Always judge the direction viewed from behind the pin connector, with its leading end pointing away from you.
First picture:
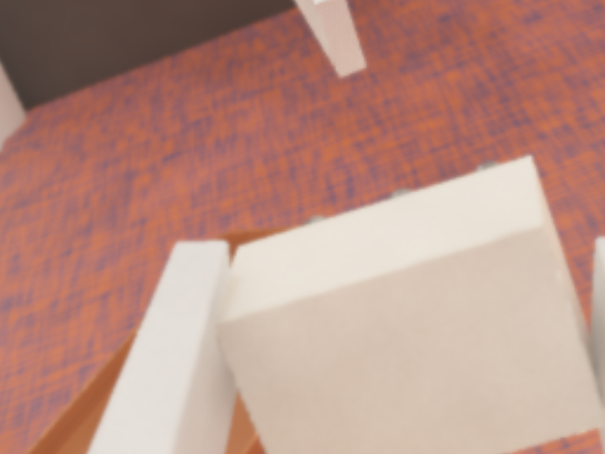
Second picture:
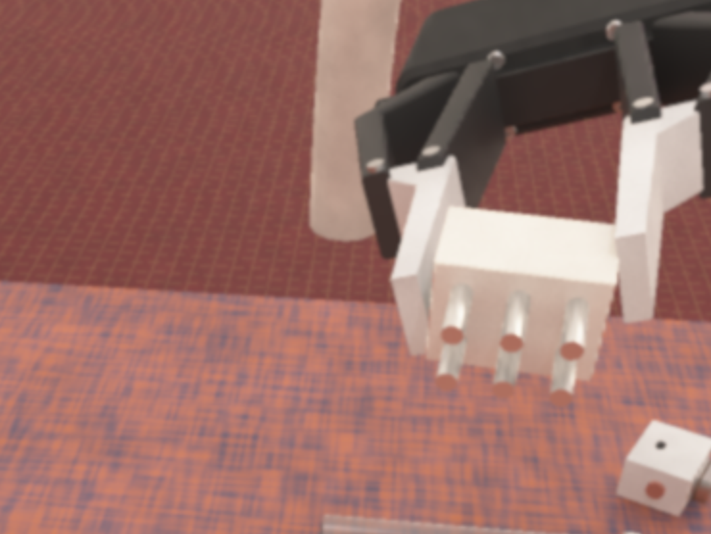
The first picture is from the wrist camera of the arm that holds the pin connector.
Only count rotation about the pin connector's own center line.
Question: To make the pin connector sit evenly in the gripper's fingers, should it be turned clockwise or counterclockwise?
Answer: Clockwise
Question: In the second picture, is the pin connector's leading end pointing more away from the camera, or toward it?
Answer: Toward
